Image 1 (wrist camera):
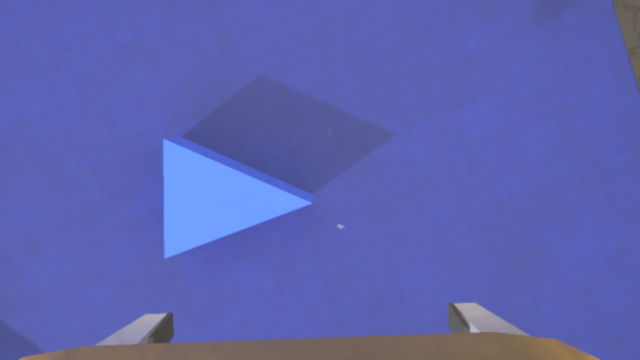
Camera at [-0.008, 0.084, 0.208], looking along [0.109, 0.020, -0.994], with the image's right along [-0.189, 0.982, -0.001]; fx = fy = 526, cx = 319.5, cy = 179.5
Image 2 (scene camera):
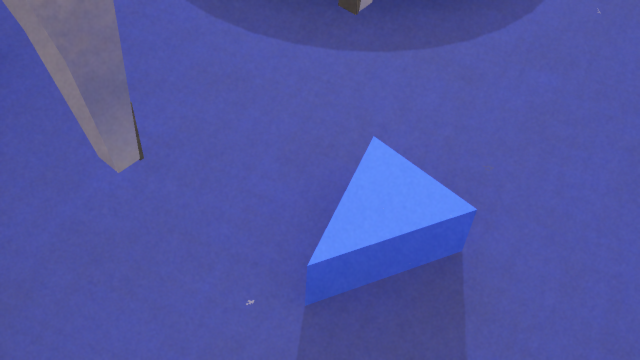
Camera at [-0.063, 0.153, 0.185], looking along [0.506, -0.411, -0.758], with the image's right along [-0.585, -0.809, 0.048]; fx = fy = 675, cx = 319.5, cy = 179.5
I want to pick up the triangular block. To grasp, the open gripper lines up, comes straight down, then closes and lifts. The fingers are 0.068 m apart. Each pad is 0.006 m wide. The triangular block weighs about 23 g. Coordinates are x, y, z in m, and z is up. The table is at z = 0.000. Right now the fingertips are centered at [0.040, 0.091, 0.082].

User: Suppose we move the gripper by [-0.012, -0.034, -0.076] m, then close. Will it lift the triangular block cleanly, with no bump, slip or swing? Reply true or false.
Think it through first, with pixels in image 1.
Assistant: Open fingertips: [146, 203] and [321, 197]
Their height above the table: 0.006 m
Way in: clear.
The fingers overlap it by 0.017 m from their tips.
Width at the pads: 0.052 m
Once gripped, the pads press on it head-on.
Weight: about 23 g
Center of mass: [219, 196], 0.014 m horizontally from the middle of where it's gripped
The pads can hold that.
Answer: true

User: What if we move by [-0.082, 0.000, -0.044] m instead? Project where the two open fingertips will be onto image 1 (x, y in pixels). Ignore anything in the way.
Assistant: [253, 24] and [470, 16]

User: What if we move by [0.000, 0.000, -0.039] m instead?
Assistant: [207, 277] and [418, 269]
